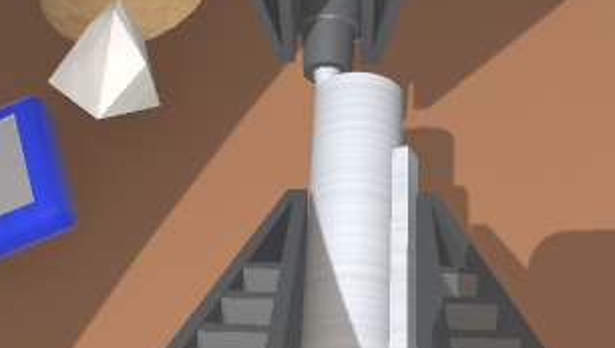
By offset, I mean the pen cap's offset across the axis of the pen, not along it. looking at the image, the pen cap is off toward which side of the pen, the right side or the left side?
the right side

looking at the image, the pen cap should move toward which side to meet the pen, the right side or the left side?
the left side

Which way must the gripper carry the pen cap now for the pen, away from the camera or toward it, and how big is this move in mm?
Away from the camera, 3.5 mm.

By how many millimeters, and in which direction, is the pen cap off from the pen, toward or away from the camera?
3.5 mm toward the camera

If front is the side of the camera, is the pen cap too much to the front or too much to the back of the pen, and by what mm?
Too much to the front, 3.5 mm.

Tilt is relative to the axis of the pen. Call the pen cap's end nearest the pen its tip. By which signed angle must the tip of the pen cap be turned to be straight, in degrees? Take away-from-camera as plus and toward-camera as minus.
-2.2°

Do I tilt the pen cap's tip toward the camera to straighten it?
Yes.

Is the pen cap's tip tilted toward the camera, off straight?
No.
